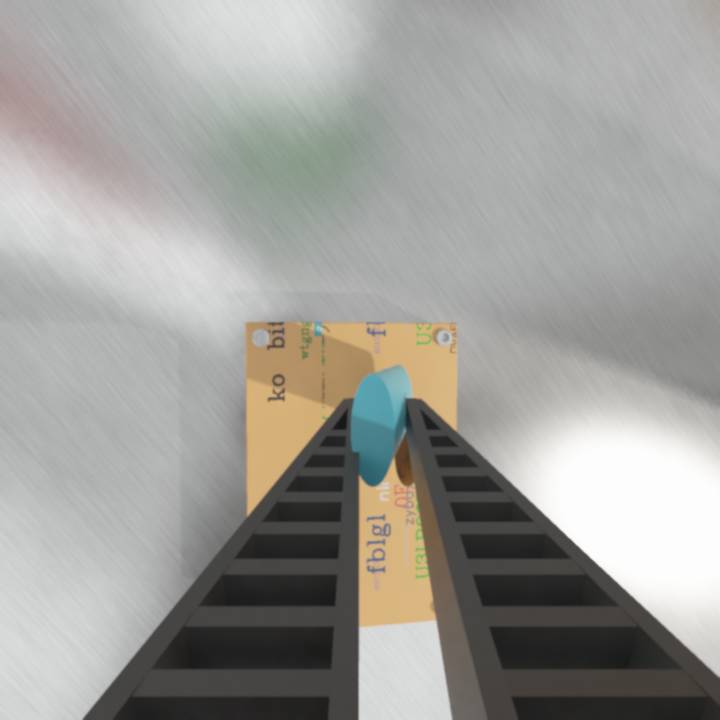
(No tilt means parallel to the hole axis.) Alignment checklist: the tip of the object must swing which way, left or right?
left

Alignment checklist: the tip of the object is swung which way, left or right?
right

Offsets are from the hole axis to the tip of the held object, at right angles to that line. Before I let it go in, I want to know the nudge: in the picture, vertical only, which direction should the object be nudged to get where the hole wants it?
Down

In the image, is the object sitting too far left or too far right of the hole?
Left

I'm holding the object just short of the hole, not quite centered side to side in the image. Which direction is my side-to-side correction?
Rightward.
